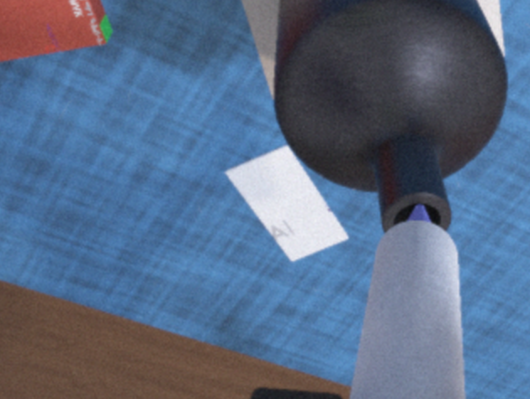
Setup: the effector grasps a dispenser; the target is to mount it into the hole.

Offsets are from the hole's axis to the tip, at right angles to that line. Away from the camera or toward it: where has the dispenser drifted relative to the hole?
Toward it
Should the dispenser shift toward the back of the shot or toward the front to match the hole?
Toward the back
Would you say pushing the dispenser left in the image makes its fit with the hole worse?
No
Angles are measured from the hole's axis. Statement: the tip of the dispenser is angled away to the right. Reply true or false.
true
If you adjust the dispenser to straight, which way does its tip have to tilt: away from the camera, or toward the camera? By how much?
Toward the camera, 20 degrees
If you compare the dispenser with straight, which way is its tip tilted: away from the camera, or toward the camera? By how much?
Away from the camera, 20 degrees
